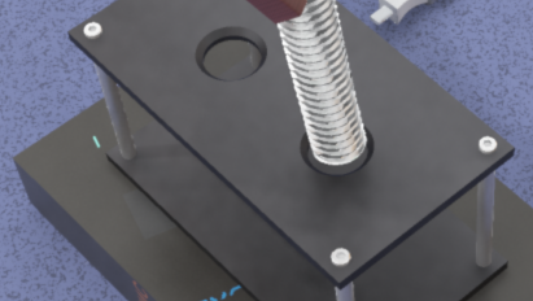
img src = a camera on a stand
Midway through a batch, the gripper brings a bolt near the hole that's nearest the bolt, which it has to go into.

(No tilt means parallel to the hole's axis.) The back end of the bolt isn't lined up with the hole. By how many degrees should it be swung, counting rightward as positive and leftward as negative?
+6°

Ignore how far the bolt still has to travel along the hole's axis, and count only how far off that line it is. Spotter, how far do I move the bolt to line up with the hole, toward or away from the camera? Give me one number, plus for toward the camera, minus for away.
-1 mm

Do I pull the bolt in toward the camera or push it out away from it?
Push it out away from the camera, 1 mm.

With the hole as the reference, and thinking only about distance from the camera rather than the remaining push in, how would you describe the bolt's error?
Closer to the camera than the target

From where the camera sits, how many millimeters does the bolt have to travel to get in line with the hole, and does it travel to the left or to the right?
1 mm, to the left

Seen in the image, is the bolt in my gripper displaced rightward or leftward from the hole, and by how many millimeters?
Rightward, 1 mm

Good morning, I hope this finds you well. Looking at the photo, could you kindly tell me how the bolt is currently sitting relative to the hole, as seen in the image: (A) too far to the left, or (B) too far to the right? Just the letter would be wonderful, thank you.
B

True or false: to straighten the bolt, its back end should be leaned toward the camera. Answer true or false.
true
